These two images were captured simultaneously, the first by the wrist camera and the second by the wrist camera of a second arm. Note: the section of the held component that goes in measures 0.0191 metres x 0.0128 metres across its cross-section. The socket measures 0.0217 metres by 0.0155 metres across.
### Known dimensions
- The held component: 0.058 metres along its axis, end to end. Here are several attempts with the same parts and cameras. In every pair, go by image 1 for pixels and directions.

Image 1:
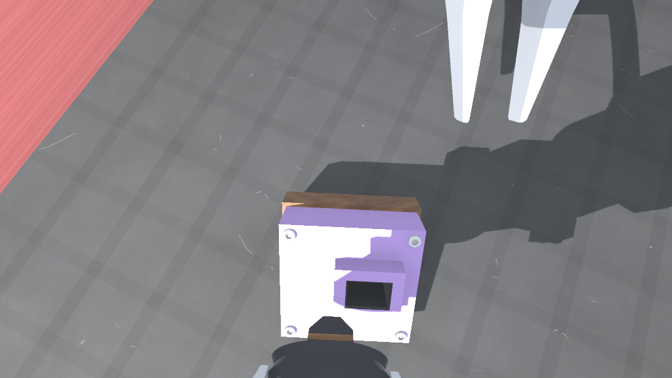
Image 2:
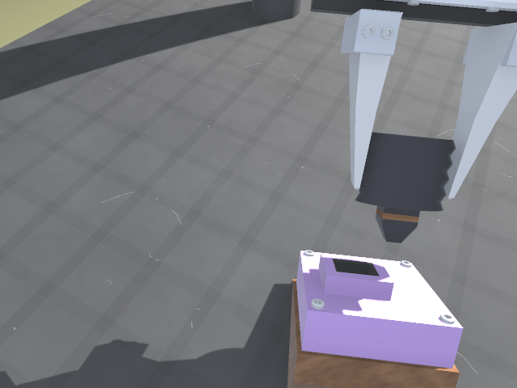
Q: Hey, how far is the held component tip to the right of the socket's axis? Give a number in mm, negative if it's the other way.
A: -18.5
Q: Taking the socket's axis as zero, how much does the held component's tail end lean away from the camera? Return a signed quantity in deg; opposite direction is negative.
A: 3
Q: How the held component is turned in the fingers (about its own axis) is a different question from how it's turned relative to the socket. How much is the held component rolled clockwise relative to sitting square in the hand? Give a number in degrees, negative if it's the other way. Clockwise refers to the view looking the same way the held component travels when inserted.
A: 0
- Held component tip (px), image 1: (331, 320)
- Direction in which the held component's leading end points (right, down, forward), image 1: [0.02, -0.40, 0.92]

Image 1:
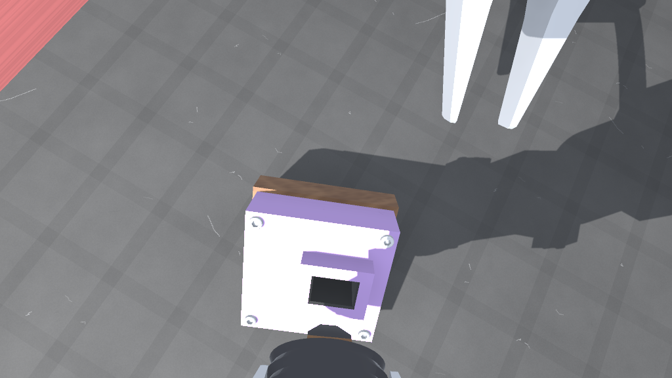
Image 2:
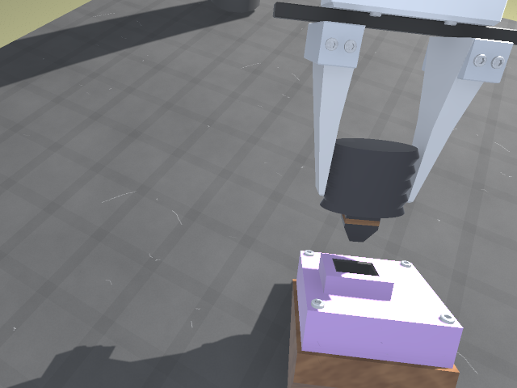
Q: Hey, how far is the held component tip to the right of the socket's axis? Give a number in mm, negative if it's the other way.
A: -1.7
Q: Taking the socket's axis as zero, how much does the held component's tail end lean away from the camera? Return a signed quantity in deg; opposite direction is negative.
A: -11
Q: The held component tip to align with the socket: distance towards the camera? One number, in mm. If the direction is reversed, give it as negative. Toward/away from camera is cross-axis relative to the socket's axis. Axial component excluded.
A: 11.3
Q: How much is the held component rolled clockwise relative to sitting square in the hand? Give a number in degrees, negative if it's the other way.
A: 4
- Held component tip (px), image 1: (328, 329)
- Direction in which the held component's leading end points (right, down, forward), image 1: [-0.02, -0.21, 0.98]

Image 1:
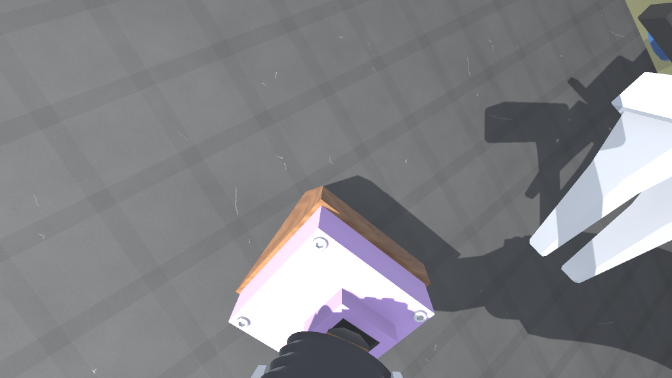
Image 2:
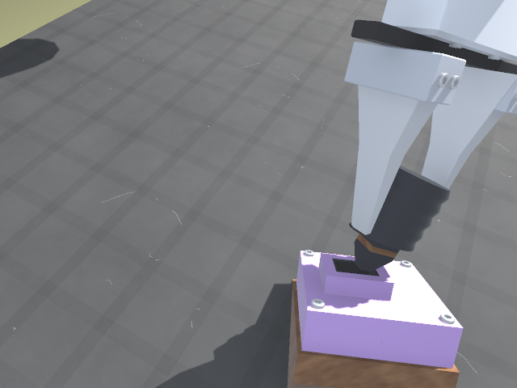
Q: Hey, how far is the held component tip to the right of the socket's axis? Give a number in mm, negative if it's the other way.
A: 0.1
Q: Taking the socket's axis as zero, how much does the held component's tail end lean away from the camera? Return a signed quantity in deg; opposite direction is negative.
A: -16
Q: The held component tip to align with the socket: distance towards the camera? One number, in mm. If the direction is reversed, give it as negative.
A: -5.2
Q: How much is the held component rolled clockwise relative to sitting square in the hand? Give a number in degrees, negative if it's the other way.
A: 14
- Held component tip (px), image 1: (350, 335)
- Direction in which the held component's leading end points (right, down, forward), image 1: [0.25, -0.13, 0.96]

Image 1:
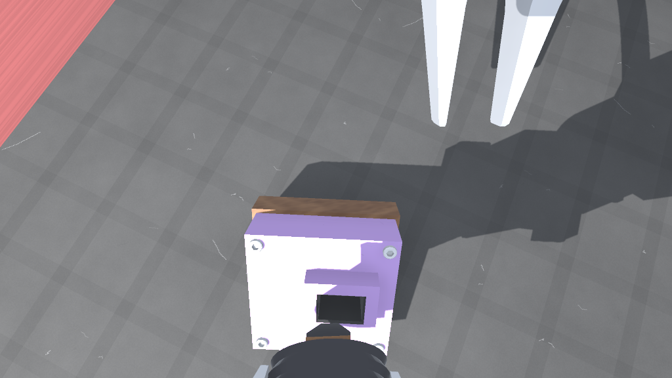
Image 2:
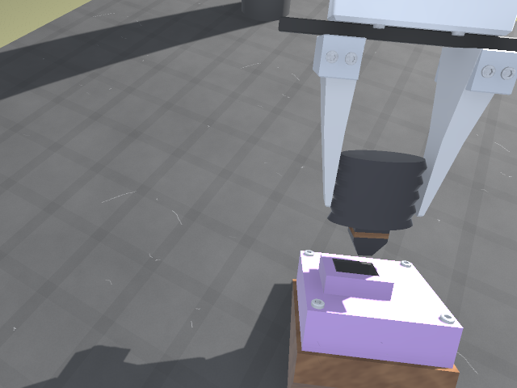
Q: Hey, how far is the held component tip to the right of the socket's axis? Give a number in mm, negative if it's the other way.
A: -5.0
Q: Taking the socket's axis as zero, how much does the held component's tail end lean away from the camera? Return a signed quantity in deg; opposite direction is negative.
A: -8
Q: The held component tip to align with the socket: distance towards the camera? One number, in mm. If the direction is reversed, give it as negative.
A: 5.0
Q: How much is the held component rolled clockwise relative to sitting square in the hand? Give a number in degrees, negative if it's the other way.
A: -5
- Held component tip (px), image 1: (329, 328)
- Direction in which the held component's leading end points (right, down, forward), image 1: [0.00, -0.25, 0.97]
